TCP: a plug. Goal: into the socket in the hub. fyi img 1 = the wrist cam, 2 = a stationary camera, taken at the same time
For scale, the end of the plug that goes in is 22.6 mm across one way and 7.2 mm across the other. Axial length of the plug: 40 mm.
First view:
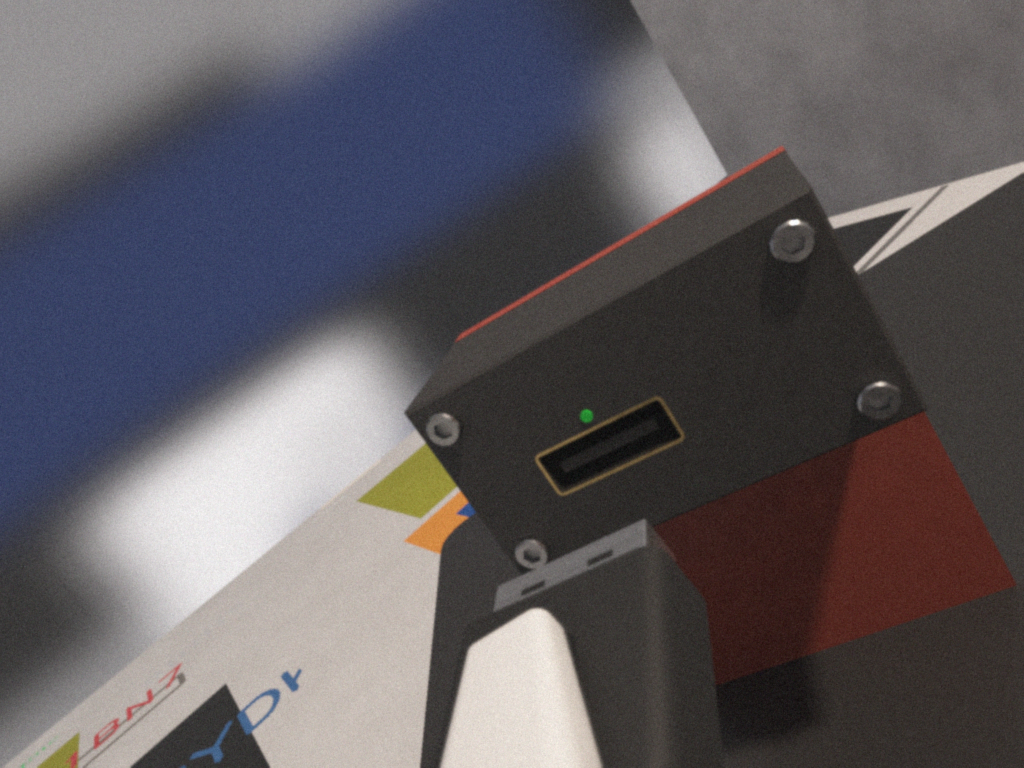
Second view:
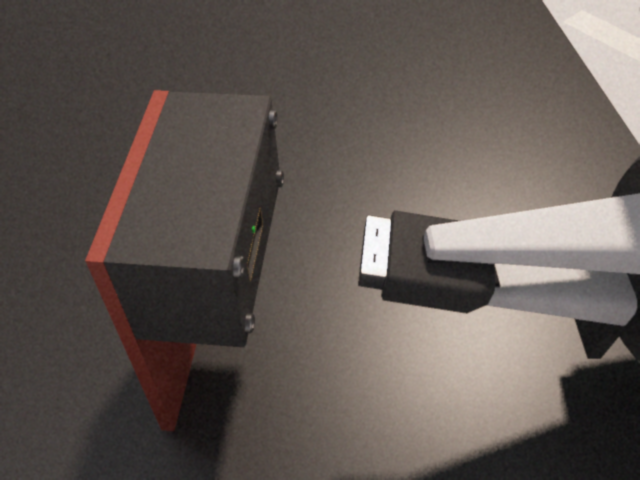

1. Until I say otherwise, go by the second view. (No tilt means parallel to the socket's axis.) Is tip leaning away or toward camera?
toward
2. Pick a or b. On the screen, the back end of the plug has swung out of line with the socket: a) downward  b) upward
a
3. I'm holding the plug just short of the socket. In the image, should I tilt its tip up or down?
Down
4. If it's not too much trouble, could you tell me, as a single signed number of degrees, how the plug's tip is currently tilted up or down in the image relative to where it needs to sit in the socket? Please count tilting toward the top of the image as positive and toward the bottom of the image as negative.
+5.4°
